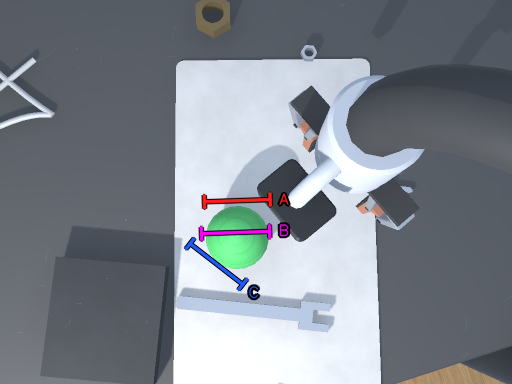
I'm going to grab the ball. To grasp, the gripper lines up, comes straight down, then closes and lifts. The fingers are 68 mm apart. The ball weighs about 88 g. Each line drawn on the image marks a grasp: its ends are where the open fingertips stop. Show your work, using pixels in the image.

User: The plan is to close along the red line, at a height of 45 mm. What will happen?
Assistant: Open fingertips: [204, 201] and [270, 199]
Way in: clear.
The fingers overlap it by 2 mm from their tips.
They meet a corner or a slope.
That's too steep for friction to hold.
Answer: It slips out as the fingers close.
